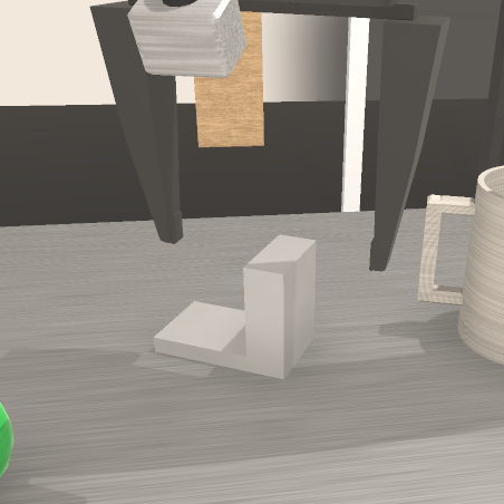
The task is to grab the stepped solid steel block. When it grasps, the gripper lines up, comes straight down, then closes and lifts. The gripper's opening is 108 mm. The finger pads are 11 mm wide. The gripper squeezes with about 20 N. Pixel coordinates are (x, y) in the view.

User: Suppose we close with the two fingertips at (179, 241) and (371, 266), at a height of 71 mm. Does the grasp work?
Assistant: No
